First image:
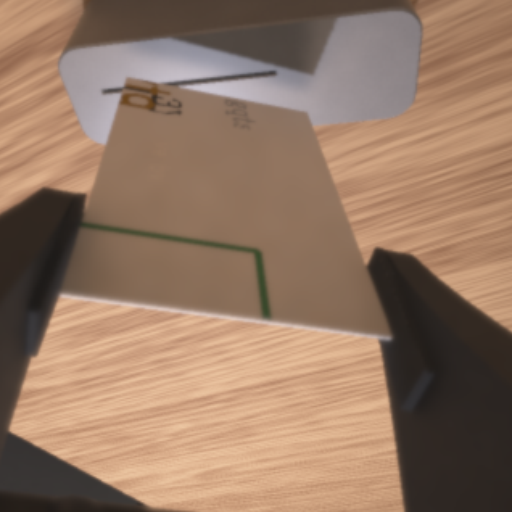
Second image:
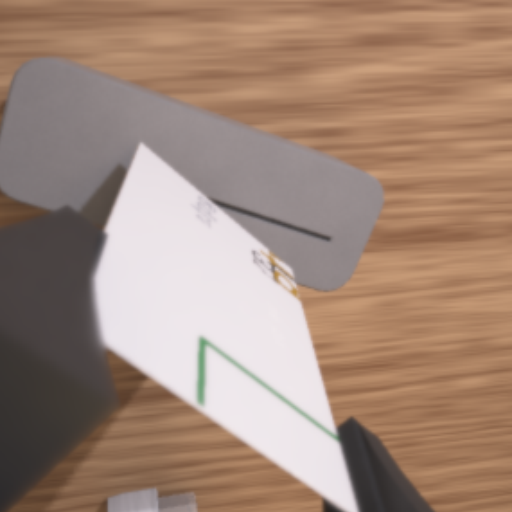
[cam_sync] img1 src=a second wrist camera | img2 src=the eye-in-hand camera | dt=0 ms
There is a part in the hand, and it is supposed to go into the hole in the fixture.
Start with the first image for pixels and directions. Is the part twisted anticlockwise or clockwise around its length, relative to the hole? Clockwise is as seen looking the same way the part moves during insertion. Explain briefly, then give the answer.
Across its tip, its midline runs from [131, 78] to [302, 112]
Matched to the hole, that would run from [133, 109] to [306, 82]
So it's rolled about 21° clockwise
Answer: Clockwise

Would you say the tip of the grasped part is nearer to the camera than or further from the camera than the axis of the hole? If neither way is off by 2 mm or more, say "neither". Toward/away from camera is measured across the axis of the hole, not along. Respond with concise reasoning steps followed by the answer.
The first image: tip at [218, 96], hole at [187, 82]
The second image: tip at [219, 210], hole at [246, 213]
Let g be the gap along the axis, d the offset away from the first image's camera, and s the offset to the right in the first image
s ≈ 9.8 mm
In the first image it looks 2.2 mm out along the axis: 0.54 g + 0.84 d - 0.05 s = 2.2
In the second image it looks -5.2 mm across the axis (right is positive): 0.96 d - 0.27 s = -5.2
Solving: g = 9.1 mm, d = -2.7 mm
Answer: Nearer

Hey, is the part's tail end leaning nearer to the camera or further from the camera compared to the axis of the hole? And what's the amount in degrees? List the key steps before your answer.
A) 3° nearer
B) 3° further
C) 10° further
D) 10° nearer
Tip at [218, 96]
50 mm back along its center line: [225, 191]
If it were straight, that would be at [208, 220]
The difference has a component of 28.3 px nearer to the camera
At about 3.22 px/mm, that's 28.3 / 3.22 = 8.8 mm
Its tail end leans asin(8.8 / 50) = 10° that way, so its tip points further from the camera
Answer: D

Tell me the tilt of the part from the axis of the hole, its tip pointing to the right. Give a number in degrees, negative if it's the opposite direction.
-3
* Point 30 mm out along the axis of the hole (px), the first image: [177, 143]
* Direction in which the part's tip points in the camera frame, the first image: [-0.04, -0.54, 0.84]
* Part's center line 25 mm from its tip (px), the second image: [220, 248]
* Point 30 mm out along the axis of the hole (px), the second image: [272, 244]
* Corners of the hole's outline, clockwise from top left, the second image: [160, 183], [328, 237], [326, 241], [159, 187]
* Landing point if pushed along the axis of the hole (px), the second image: [213, 202]
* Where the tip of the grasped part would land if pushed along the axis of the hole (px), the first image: [220, 79]
